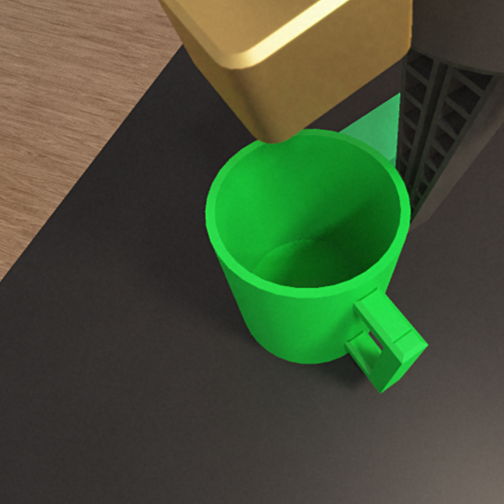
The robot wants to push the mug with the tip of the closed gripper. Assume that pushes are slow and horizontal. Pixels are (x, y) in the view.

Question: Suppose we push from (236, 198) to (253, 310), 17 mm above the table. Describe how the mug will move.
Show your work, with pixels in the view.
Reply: In the view, it goes mostly down.
The center of mass is at (316, 274). Projected to the push's height, it's at (315, 291).
The push's line passes left of the center of mass.
Pushing down, left of the center of mass, turns it counterclockwise.
Answer: It slides, and turns counterclockwise by about 35° (seen from above).
